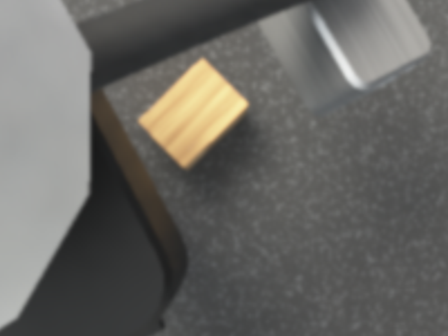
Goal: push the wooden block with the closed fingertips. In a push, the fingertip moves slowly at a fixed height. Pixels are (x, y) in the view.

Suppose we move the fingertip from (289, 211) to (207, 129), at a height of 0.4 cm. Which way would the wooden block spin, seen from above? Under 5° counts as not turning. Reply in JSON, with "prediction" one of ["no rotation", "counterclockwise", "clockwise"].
{"prediction": "no rotation"}
